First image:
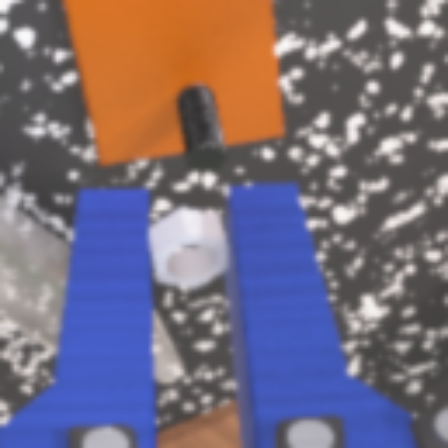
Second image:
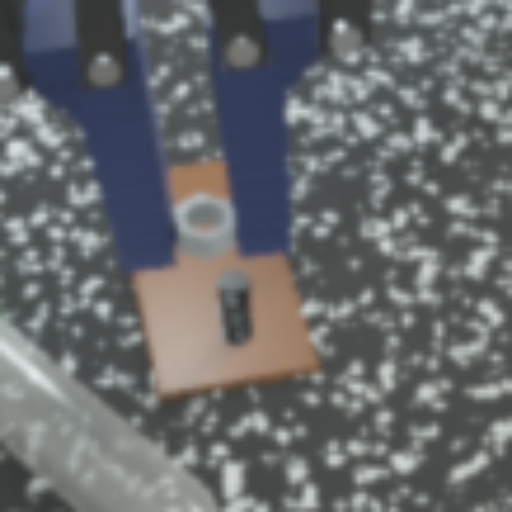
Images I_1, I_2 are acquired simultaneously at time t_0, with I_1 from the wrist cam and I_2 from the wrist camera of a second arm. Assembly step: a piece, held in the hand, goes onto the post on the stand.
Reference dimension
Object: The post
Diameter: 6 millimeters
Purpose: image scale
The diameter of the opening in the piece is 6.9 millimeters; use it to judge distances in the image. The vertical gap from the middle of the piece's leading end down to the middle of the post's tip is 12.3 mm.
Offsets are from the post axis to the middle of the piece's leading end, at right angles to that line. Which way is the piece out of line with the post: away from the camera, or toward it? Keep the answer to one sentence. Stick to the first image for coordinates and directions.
It is out of line away from the camera.
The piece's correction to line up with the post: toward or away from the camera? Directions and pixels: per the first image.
Toward
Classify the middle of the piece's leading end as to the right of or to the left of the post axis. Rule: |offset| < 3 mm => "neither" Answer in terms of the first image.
Left
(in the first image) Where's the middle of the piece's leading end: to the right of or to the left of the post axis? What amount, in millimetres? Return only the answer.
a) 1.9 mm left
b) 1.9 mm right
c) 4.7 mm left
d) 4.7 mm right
c
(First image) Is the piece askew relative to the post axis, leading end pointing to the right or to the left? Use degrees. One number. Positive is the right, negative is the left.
-4
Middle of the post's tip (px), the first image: [206, 159]
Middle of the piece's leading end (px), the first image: [184, 233]
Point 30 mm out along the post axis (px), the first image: [237, 320]
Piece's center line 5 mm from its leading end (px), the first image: [191, 261]
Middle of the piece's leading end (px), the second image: [204, 238]
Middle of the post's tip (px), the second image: [233, 279]
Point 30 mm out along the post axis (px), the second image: [225, 146]
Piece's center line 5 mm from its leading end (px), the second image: [205, 217]
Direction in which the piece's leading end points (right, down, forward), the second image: [-0.04, 0.63, 0.77]
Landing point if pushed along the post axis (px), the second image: [208, 290]
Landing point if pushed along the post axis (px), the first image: [175, 172]
